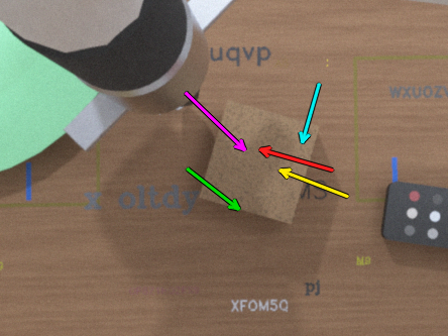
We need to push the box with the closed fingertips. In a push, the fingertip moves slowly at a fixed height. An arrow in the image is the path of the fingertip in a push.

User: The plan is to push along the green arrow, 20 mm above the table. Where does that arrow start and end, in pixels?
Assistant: From (187, 169) to (238, 208)

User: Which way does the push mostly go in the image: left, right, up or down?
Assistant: right

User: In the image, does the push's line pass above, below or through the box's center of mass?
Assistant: Below it

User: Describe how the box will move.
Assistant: It slides, and turns counterclockwise by about 40° (seen from above).
